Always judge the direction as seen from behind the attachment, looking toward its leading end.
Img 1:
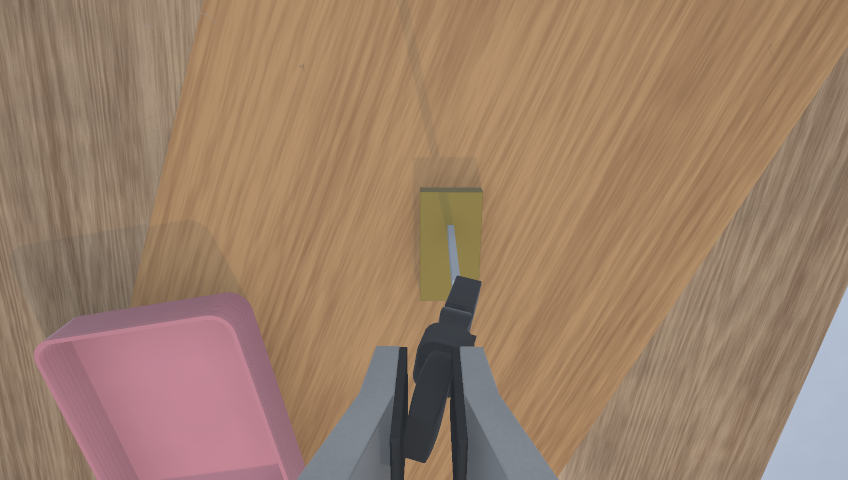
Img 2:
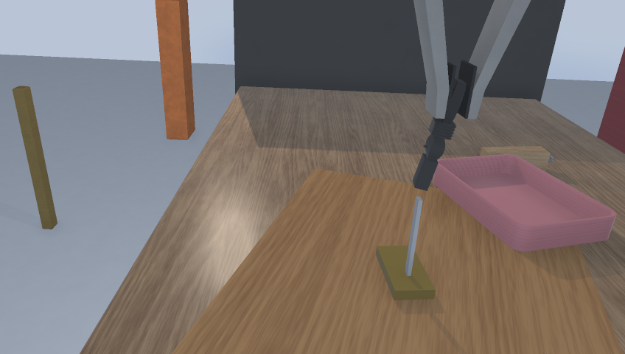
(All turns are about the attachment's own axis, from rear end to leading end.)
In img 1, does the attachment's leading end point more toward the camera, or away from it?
Away
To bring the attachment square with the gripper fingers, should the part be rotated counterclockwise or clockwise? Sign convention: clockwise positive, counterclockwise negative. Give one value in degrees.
-9.3
